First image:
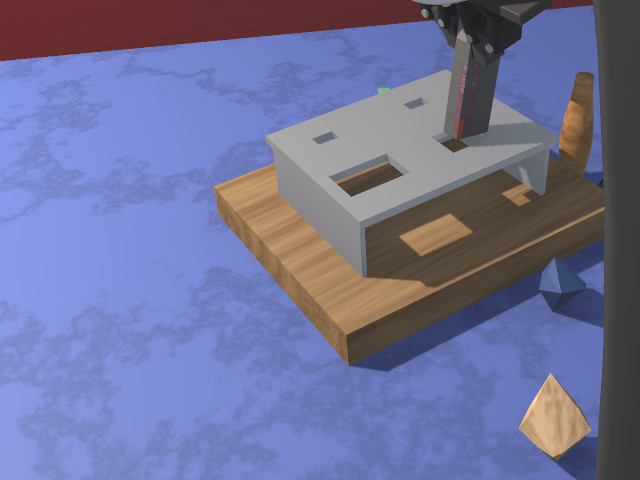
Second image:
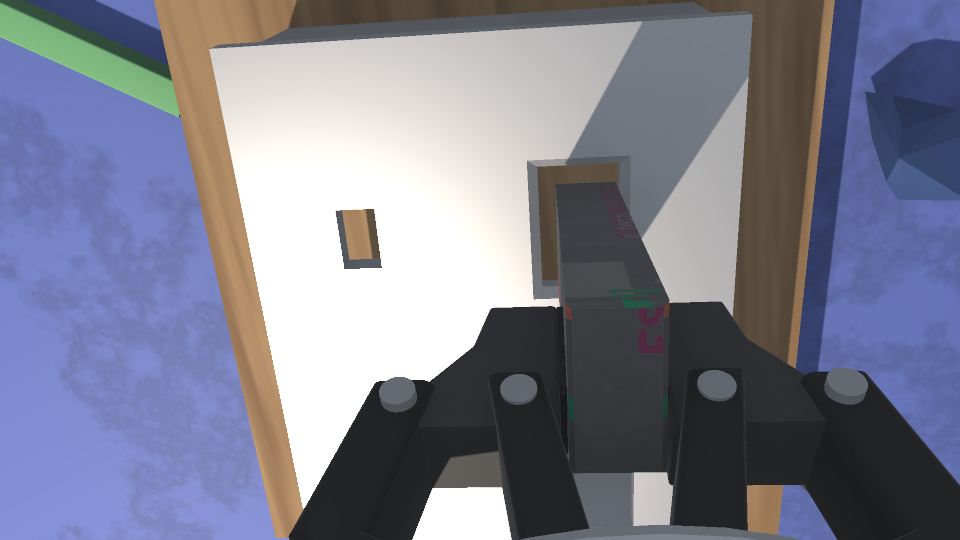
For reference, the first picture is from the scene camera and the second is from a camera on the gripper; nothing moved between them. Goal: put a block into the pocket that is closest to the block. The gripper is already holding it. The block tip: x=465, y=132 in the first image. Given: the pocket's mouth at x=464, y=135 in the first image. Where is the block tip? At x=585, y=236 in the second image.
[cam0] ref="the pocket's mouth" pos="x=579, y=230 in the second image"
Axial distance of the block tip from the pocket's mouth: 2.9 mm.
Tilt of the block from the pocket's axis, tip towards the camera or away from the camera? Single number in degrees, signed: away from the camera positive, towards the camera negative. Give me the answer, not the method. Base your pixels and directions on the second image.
7
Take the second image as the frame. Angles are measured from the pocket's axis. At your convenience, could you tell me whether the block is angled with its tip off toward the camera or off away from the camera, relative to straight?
Away
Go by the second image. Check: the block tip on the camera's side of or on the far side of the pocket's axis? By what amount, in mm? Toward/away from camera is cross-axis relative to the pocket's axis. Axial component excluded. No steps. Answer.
0 mm
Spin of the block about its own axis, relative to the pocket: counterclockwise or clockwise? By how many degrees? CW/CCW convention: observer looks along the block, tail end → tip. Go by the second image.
0°
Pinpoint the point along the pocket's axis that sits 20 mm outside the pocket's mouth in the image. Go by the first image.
x=465, y=105
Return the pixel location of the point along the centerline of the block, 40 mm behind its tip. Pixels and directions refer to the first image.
x=475, y=66
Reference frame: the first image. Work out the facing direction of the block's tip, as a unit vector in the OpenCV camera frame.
[-0.04, 0.82, 0.58]
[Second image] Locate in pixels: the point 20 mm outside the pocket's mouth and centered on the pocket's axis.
x=584, y=270
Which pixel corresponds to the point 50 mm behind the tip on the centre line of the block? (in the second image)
x=604, y=323
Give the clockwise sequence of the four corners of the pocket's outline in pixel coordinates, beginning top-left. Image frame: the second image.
x=537, y=169, x=620, y=165, x=620, y=288, x=542, y=290
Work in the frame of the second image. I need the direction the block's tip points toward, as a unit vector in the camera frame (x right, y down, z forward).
[0.07, -0.29, 0.95]
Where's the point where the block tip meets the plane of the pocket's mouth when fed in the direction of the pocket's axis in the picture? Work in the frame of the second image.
x=585, y=231
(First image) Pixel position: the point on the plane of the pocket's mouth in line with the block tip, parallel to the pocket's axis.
x=465, y=136
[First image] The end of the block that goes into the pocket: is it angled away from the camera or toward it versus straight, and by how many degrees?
Toward the camera, 5°
